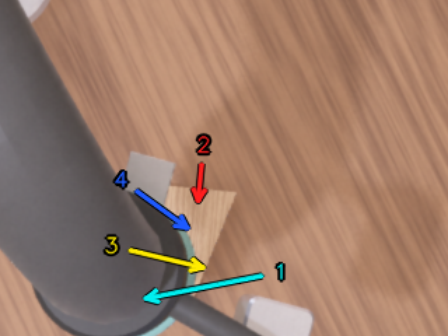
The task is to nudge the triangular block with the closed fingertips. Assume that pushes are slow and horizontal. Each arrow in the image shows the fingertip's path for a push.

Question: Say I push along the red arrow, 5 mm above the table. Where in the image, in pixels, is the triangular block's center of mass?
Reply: (194, 231)

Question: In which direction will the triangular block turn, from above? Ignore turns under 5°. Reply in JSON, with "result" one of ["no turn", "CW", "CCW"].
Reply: {"result": "no turn"}
